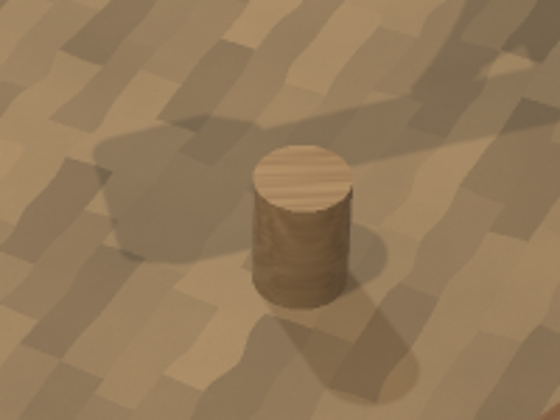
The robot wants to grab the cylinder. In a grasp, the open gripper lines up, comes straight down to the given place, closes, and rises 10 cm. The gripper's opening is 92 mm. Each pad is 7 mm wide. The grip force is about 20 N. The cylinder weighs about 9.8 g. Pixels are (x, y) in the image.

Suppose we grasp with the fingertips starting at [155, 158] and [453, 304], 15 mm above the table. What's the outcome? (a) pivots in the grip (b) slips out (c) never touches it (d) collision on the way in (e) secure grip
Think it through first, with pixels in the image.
Way in: clear.
The fingers overlap it by 19 mm from their tips.
Width at the pads: 24 mm
Once gripped, the pads press on it head-on.
Weight: about 9.8 g
Center of mass: [301, 227], 1 mm horizontally from the middle of where it's gripped
The pads can hold that.
Answer: e
